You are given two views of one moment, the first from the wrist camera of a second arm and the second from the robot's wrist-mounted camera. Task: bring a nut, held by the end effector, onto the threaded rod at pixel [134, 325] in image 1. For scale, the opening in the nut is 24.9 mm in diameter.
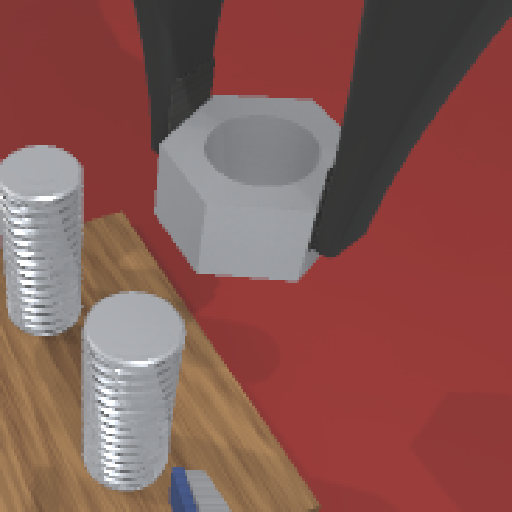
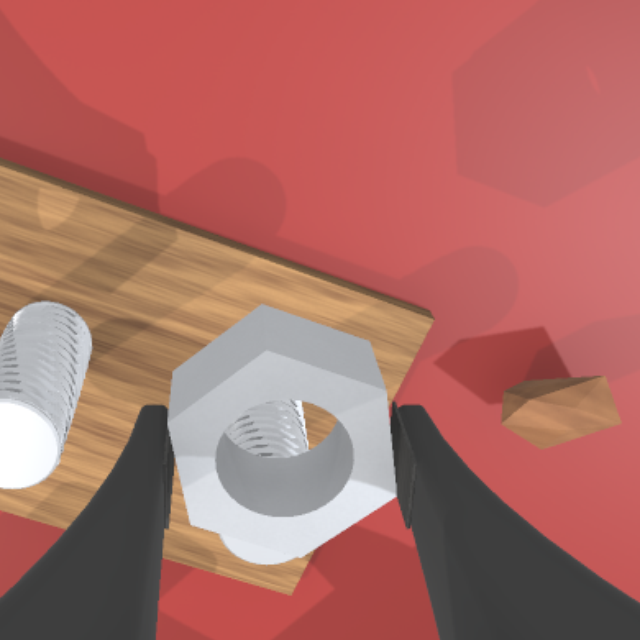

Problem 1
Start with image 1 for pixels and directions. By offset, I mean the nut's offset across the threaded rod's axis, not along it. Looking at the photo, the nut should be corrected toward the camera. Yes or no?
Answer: Yes
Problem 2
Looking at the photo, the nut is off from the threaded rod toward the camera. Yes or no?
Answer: No
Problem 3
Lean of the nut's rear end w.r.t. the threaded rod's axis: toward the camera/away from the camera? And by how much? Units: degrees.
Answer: 0.0°
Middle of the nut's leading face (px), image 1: x=248, y=220
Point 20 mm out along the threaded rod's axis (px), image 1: x=138, y=262
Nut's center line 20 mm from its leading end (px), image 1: x=261, y=150
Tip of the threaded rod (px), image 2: x=268, y=526
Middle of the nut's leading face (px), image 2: x=278, y=405
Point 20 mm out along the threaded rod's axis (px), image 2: x=272, y=584
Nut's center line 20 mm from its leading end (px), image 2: x=284, y=459
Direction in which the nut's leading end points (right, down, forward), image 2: [0.00, -0.46, 0.89]
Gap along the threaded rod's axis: 9.5 mm
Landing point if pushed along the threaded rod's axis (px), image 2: x=275, y=382
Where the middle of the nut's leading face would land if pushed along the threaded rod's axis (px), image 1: x=242, y=250
